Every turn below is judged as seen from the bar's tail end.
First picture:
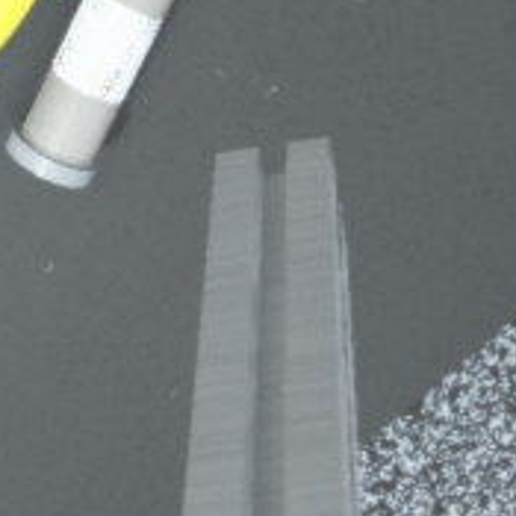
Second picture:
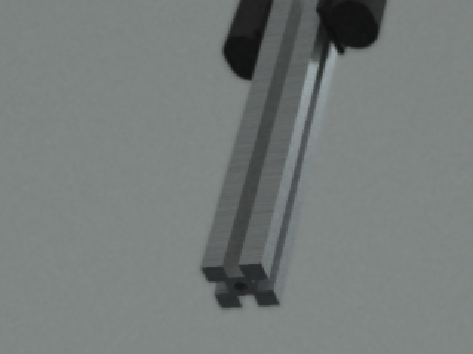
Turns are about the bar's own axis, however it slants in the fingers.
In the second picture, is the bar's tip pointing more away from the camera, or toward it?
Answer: toward
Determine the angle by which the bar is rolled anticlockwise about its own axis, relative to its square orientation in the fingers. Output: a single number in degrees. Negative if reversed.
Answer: 10
